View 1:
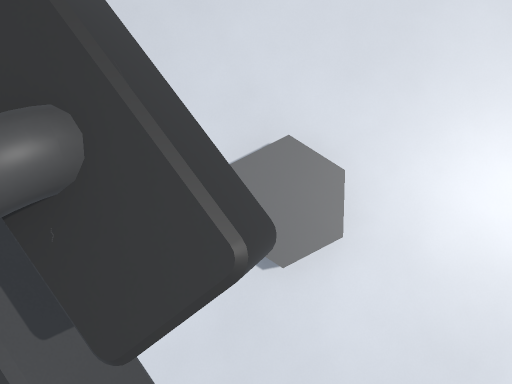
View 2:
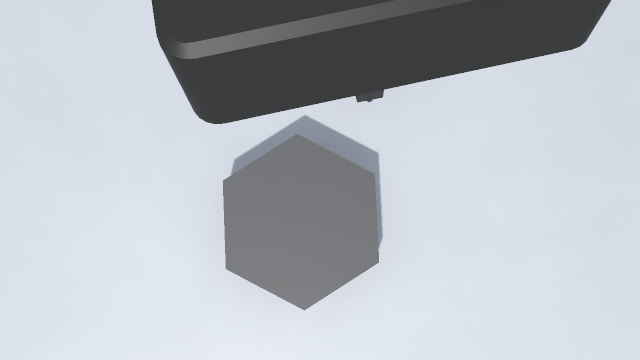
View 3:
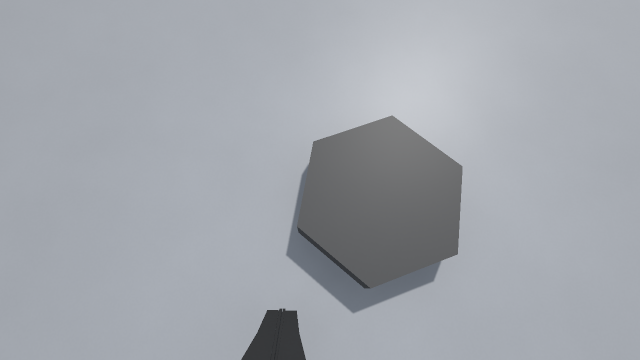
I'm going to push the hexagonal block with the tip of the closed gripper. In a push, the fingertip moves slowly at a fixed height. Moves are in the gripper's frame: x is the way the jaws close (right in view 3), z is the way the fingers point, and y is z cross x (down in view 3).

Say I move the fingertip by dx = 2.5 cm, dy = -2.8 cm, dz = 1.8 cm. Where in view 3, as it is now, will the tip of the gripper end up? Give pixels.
[355, 229]

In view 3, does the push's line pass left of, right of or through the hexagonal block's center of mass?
Through it

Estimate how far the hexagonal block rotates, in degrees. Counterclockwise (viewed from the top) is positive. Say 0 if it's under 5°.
0
